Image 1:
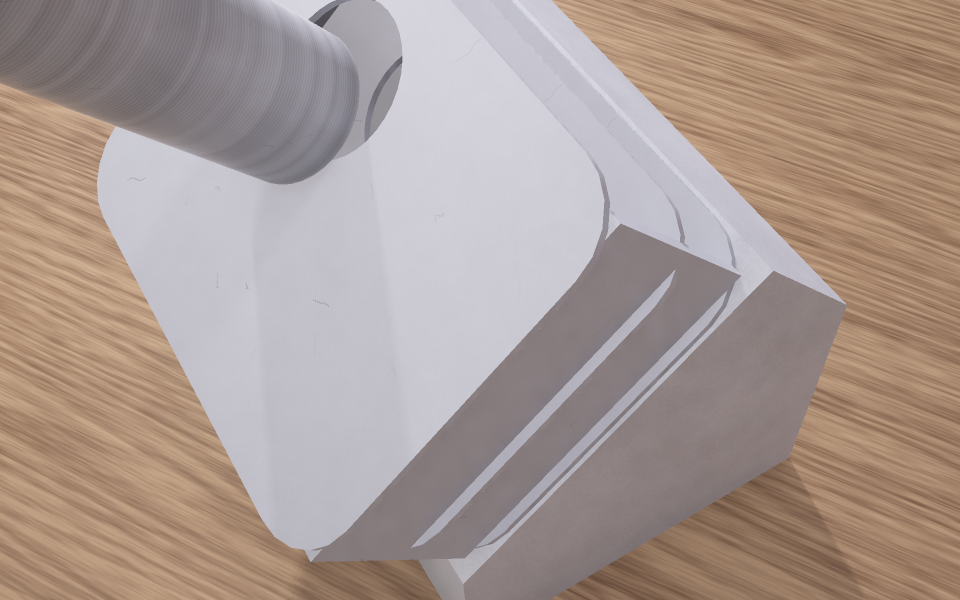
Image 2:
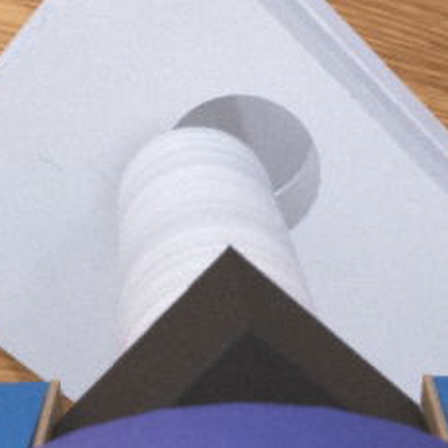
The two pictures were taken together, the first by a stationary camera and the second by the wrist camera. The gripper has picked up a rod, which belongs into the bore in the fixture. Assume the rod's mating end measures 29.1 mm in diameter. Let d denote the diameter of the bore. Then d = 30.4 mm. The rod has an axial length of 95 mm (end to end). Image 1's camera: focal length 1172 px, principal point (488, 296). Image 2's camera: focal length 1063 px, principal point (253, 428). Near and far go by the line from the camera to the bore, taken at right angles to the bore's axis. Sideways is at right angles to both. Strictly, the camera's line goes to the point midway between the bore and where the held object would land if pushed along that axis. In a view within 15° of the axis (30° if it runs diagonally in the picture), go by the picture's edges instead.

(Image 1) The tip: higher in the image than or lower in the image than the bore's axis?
lower
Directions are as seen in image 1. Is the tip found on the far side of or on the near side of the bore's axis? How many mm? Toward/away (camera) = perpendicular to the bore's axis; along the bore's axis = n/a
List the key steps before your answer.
Image 1: tip at (294, 105), bore at (336, 78)
Image 2: tip at (195, 204), bore at (239, 176)
Let g be the gap along the axis, d the offset away from image 1's camera, and s the offset downward in image 1
s ≈ 7.5 mm
In image 1 it looks 5.0 mm out along the axis: 0.74 g + 0.67 d - 0.02 s = 5.0
In image 2 it looks -8.3 mm across the axis (right is positive): -0.92 d - 0.39 s = -8.3
Solving: g = 1.7 mm, d = 5.8 mm
Answer: 5.8 mm to the far side
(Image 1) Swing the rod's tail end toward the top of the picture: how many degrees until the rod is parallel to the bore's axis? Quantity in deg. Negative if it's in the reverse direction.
-2
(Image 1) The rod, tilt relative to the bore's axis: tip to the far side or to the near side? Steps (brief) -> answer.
If it were straight, the rod would be seen about 49° from end-on
It's seen about 44° from end-on
Its tail end leans 49 - 44 = 5° to the near side, so its tip points to the far side
Answer: far side
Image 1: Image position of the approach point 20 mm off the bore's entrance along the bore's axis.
(252, 39)
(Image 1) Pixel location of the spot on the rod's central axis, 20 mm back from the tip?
(216, 69)
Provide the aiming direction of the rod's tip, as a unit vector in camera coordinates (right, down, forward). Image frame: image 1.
[0.50, 0.16, 0.85]
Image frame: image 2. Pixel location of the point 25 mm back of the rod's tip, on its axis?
(205, 259)
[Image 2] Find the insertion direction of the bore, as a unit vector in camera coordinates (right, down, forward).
[-0.02, -0.55, 0.84]
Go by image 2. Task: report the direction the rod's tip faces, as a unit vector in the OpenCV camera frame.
[-0.11, -0.54, 0.83]
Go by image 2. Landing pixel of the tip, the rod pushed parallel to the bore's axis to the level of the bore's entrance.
(195, 201)
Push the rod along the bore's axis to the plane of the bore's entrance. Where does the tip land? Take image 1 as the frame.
(300, 108)
